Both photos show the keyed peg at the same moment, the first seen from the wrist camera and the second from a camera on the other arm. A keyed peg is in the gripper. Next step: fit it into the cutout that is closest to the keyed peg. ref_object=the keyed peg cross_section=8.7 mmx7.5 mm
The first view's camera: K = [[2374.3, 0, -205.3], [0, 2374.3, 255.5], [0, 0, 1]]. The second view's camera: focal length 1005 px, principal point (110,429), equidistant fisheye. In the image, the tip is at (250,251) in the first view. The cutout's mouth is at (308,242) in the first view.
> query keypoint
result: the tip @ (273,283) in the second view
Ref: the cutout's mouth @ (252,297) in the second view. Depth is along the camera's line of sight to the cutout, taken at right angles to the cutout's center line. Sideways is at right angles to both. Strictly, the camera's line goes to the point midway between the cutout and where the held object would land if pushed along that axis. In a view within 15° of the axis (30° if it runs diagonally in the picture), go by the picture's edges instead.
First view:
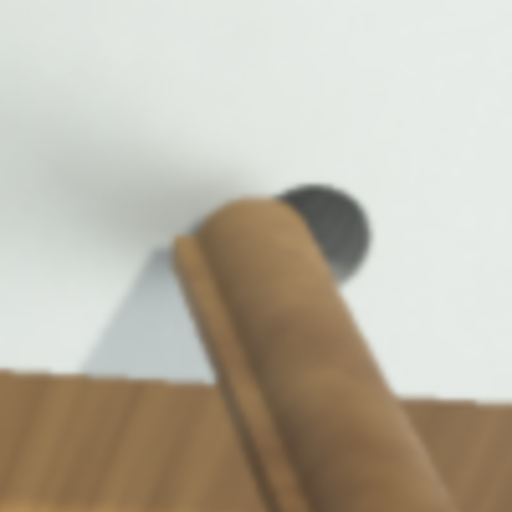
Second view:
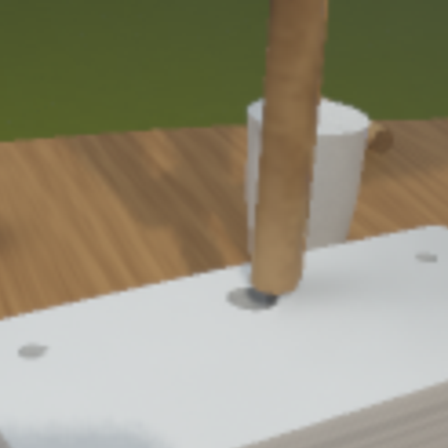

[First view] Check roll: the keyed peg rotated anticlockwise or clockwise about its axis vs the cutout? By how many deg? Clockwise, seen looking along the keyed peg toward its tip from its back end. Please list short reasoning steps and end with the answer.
Across its tip, its midline runs from (181,250) to (319,252)
Matched to the cutout, that would run from (182,246) to (319,256)
So it's rolled about 4° anticlockwise
Answer: anticlockwise, 4°
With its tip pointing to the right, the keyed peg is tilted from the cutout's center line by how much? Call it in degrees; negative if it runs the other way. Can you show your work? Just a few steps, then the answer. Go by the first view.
Tip at (250,251)
30 mm back along its center line: (364,497)
If it were straight, that would be at (364,497)
The difference has a component of 0.0 px to the left
At about 19.91 px/mm, that's 0.0 / 19.91 = 0.0 mm
Its back end leans asin(0.0 / 30) = 0° that way
Answer: 0
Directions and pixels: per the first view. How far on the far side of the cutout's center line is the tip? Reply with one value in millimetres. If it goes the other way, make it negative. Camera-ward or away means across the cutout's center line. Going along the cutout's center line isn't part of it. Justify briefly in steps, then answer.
The first view: tip at (250,251), cutout at (308,242)
The second view: tip at (273,283), cutout at (252,297)
Let g be the gap along the axis, d the offset away from the first view's camera, and s the offset to the right in the first view
s ≈ -3.4 mm
In the first view it looks -1.1 mm out along the axis: 0.47 g + 0.88 d + 0.02 s = -1.1
In the second view it looks 2.6 mm out along the axis: 0.89 g + 0.16 d - 0.43 s = 2.6
Solving: g = 1.6 mm, d = -2.1 mm
Answer: -2.1
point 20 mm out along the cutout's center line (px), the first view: (386,392)
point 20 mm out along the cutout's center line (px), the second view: (262,175)
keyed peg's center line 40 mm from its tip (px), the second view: (295,28)
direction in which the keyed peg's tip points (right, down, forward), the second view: [-0.01, 0.82, 0.58]
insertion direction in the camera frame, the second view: [-0.01, 0.82, 0.58]
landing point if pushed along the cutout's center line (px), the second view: (272,292)
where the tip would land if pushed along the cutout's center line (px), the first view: (245,240)
